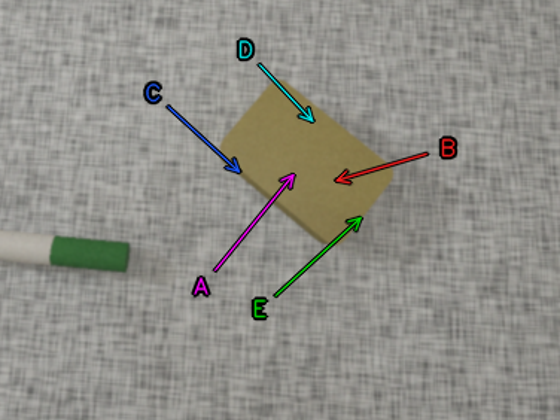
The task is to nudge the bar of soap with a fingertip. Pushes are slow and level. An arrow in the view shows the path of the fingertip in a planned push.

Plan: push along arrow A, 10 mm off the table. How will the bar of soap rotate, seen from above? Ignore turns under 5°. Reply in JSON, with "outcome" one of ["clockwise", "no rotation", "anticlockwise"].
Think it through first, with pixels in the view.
The push goes from [215, 270] to [293, 175].
In the view, it goes mostly up.
The center of mass is at [302, 163].
The push's line passes through the center of mass.
Pushing up, through the center of mass, slides it with almost no turn.
Answer: {"outcome": "no rotation"}
